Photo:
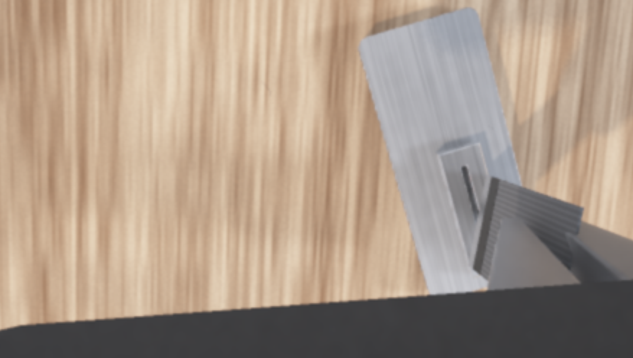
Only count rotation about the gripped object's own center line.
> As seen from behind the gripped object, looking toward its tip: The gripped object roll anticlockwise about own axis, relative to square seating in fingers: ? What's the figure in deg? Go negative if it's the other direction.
-15
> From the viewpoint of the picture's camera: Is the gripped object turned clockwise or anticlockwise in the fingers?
clockwise
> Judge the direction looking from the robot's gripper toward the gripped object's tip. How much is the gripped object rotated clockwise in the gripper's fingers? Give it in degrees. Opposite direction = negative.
15
